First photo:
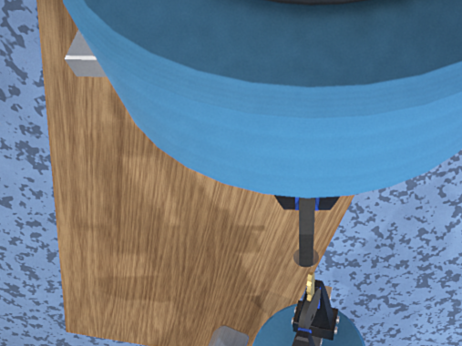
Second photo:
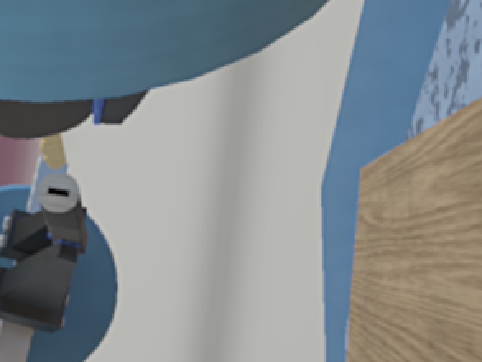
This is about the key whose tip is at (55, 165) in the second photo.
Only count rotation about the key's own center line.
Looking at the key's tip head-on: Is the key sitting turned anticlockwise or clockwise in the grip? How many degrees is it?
clockwise, 10°

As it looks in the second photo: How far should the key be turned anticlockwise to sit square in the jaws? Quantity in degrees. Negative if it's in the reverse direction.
-10

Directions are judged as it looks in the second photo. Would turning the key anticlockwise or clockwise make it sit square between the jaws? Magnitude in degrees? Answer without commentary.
clockwise, 10°

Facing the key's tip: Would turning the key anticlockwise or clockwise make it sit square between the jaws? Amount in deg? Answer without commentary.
anticlockwise, 10°
